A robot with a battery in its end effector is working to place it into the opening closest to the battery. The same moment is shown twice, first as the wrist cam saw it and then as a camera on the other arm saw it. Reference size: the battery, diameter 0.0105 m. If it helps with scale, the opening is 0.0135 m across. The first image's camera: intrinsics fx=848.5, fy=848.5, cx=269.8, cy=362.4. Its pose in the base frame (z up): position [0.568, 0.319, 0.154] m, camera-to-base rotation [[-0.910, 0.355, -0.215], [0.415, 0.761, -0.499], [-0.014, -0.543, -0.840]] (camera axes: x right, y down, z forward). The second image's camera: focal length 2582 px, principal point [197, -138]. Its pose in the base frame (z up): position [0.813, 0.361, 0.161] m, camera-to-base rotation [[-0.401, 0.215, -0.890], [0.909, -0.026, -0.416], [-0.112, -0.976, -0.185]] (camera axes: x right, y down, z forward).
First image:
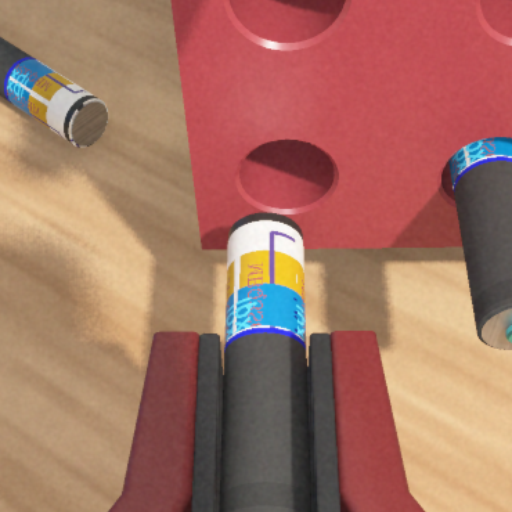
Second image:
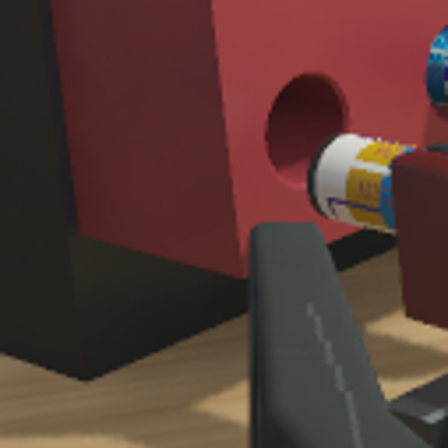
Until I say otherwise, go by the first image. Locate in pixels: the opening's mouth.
[286, 178]

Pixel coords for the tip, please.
[265, 236]

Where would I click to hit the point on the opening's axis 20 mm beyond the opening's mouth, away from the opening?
[289, 291]

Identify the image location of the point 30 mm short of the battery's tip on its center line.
[265, 424]

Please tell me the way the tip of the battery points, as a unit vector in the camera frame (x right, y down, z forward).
[0.00, -0.84, 0.54]

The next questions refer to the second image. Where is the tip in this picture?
[335, 175]

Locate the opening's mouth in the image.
[308, 130]

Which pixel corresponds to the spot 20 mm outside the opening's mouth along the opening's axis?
[426, 154]

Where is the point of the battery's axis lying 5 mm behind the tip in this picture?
[364, 181]

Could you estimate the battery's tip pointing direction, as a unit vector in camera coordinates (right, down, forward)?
[-0.66, -0.07, 0.75]

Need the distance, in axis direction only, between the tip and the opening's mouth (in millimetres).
7 mm

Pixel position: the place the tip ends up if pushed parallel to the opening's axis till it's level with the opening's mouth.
[293, 166]

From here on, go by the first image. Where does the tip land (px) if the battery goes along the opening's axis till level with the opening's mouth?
[265, 197]

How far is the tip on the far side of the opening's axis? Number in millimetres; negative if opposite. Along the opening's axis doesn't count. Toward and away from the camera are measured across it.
+4

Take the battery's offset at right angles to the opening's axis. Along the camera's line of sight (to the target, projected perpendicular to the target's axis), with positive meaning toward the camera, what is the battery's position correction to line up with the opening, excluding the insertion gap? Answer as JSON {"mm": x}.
{"mm": 4}

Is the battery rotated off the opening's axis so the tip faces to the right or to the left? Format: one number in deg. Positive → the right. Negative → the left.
0

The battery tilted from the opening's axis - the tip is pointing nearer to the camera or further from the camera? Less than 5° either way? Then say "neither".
neither

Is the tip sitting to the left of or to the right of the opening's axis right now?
left

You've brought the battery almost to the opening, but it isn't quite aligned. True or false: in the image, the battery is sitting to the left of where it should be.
True
